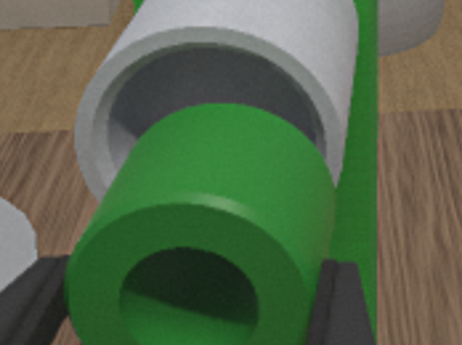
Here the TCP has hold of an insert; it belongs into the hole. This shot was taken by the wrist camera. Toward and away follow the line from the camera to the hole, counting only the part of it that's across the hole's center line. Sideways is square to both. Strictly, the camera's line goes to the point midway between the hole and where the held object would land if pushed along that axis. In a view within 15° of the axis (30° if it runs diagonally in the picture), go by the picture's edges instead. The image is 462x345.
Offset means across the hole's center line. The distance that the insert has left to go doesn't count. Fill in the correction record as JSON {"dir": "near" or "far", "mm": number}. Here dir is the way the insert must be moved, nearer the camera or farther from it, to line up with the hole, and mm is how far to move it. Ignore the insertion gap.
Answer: {"dir": "near", "mm": 3.7}
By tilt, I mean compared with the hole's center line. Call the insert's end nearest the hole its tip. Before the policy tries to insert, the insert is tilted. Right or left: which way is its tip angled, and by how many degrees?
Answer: Right, 2 degrees
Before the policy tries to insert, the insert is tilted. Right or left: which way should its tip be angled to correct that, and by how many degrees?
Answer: Left, 2 degrees
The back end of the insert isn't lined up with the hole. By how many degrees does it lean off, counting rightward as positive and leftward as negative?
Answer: -2°
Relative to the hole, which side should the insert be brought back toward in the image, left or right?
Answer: Left
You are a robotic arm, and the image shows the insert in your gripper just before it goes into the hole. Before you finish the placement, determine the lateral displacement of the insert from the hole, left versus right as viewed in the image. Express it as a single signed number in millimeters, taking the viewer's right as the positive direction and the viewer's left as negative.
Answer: +5.8 mm
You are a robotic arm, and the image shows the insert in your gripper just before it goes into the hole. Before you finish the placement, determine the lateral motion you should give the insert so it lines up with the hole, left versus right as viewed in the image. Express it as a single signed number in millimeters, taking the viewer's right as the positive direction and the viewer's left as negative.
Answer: -5.8 mm
